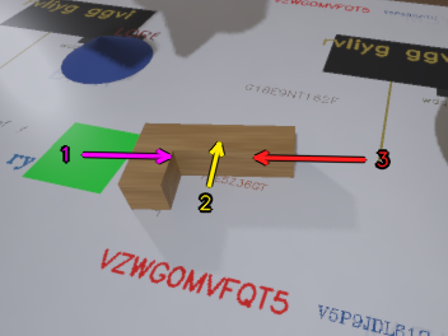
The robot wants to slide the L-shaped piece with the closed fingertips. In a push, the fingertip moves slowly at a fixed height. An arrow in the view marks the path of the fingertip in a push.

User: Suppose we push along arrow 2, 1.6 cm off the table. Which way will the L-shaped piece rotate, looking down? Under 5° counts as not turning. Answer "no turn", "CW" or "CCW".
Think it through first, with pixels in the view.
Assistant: The push goes from (209, 185) to (219, 143).
In the view, it goes mostly up.
The center of mass is at (205, 156). Projected to the push's height, it's at (204, 152).
The push's line passes right of the center of mass.
Pushing up, right of the center of mass, turns it counterclockwise.
Answer: CCW
